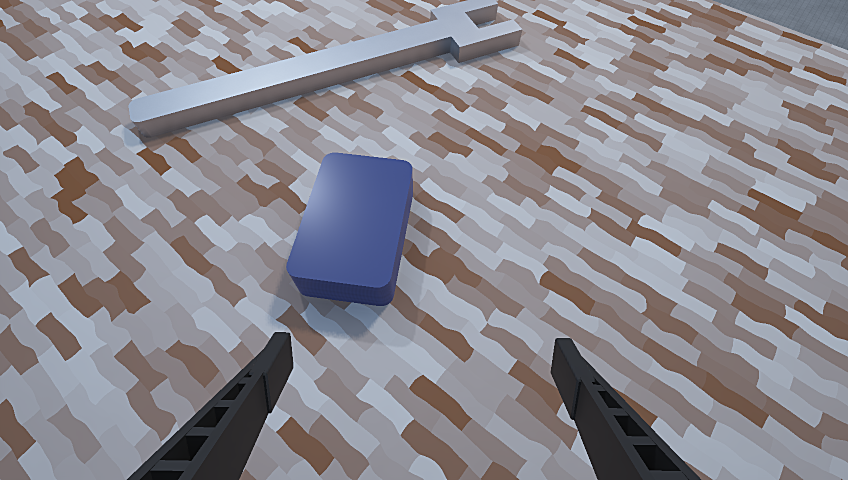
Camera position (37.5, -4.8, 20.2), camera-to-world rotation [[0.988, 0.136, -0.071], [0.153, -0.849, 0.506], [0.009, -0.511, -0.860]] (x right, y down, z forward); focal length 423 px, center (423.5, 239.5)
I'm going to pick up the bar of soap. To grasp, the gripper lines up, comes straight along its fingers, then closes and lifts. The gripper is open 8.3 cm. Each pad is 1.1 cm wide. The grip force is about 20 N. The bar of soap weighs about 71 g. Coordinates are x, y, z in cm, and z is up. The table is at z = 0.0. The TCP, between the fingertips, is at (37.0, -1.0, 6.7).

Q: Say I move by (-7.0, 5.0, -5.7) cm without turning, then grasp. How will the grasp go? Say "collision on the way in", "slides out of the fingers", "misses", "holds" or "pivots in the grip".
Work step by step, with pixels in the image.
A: Open fingertips: (219, 265) and (383, 268)
Their height above the table: 0.9 cm
Way in: a finger hits the bar of soap at (379, 287).
Answer: collision on the way in
